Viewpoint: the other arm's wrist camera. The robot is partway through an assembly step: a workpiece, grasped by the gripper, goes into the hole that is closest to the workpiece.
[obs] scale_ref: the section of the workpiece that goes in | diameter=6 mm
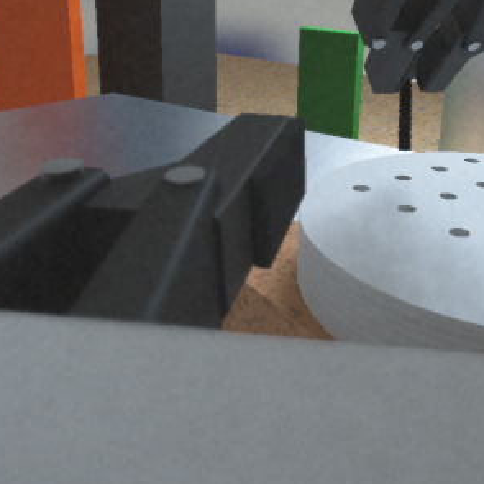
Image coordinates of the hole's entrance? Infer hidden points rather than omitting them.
[403, 177]
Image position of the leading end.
[404, 150]
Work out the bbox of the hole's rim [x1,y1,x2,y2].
[394, 175, 411, 180]
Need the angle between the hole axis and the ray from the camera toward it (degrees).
71
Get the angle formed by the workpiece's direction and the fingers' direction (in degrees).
47
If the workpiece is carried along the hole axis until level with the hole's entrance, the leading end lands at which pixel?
[402, 176]
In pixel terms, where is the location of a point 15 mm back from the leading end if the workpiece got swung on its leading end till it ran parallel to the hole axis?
[407, 115]
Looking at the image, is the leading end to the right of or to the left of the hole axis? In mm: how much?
0.4 mm left
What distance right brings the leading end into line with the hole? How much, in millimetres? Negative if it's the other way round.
+0.4
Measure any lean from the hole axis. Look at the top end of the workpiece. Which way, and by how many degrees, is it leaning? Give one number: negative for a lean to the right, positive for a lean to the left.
+4°
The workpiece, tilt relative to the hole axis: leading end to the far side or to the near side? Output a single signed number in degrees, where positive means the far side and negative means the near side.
-6
